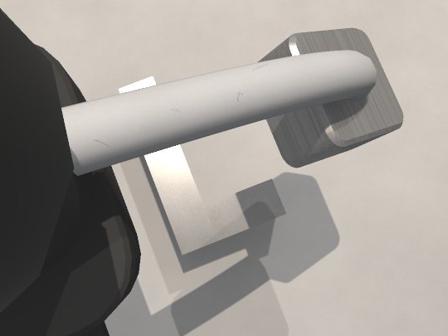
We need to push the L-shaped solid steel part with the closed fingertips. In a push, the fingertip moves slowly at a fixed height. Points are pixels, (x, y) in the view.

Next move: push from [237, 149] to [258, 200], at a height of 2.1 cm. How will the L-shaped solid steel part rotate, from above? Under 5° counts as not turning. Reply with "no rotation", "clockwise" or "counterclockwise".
clockwise
